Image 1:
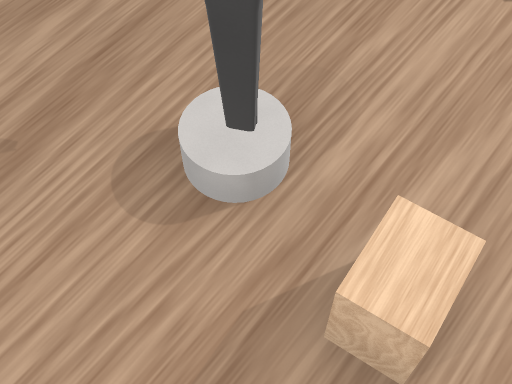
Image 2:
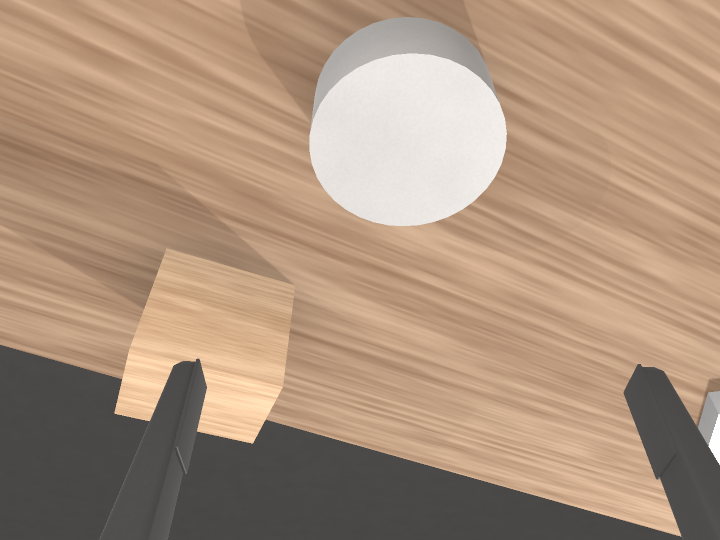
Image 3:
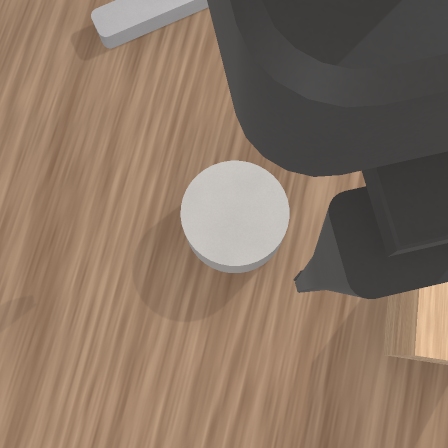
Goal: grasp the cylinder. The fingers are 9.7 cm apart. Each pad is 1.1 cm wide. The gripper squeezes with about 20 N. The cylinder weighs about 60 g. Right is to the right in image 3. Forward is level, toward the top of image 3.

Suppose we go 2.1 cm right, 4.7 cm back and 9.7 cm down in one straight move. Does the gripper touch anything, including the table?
Yes.
